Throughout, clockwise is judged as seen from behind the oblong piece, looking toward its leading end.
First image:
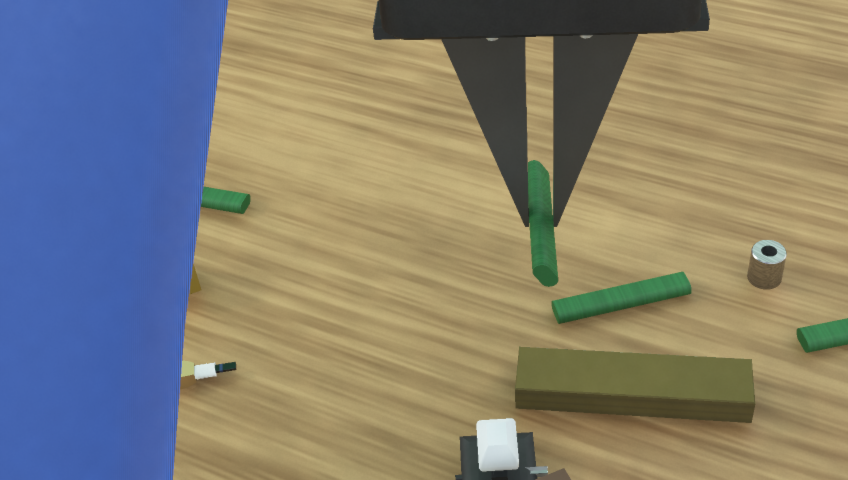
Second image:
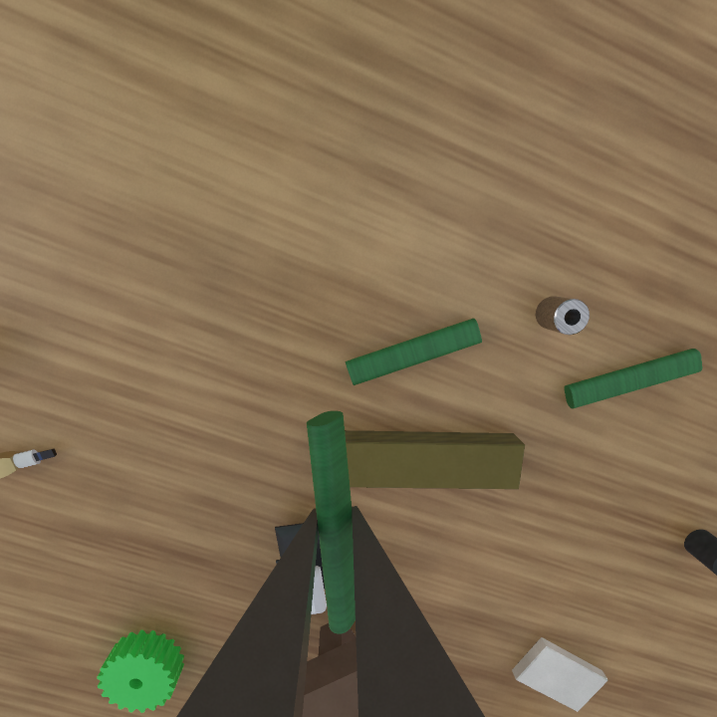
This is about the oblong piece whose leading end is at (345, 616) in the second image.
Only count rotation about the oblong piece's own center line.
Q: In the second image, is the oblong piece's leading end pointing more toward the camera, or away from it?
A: away
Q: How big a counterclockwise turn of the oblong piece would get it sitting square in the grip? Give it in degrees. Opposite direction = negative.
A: +32
